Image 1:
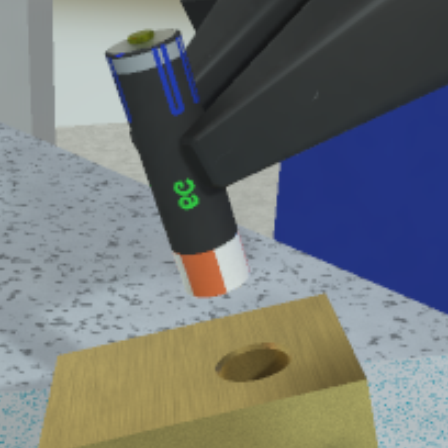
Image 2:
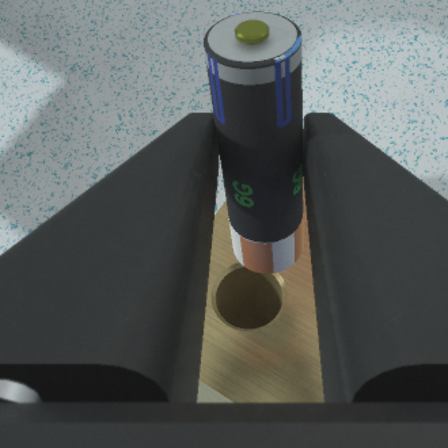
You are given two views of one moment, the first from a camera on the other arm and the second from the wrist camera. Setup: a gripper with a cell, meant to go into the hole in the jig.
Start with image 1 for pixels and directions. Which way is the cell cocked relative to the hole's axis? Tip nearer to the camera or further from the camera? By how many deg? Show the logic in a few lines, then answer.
If it were straight, the cell would be seen about 69° from end-on
It's seen about 64° from end-on
Its tail end leans 69 - 64 = 5° nearer to the camera, so its tip points further from the camera
=> 5° further
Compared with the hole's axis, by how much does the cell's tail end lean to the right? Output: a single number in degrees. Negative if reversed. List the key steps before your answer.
Tip at (217, 281)
50 mm back along its center line: (142, 40)
If it were straight, that would be at (157, 33)
The difference has a component of 16.4 px to the left
At about 5.49 px/mm, that's 16.4 / 5.49 = 3.0 mm
Its tail end leans asin(3.0 / 50) = 3° that way, so its tip points to the right
=> -3
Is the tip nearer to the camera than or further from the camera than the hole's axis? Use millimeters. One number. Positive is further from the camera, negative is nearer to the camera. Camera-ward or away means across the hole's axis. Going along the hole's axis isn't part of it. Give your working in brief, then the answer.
Image 1: tip at (217, 281), hole at (254, 361)
Image 2: tip at (268, 244), hole at (249, 294)
Let g be the gap along the axis, d the offset away from image 1's camera, and s the offset to the right in image 1
s ≈ -3.5 mm
In image 1 it looks 18.3 mm out along the axis: 0.89 g + 0.45 d = 18.3
In image 2 it looks 4.5 mm across the axis (right is positive): 0.82 d - 0.58 s = 4.5
Solving: g = 19.0 mm, d = 3.0 mm
=> 3.0
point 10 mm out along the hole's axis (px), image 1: (244, 321)
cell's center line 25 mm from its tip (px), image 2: (261, 158)
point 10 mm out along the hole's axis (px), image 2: (247, 273)
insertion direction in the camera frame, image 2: [0.02, 0.66, 0.75]
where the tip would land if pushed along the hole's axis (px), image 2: (268, 288)
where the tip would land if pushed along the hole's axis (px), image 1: (237, 359)
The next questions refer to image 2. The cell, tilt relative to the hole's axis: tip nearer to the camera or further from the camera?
nearer
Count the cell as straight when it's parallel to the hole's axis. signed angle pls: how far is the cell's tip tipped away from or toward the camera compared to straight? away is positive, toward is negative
-5°
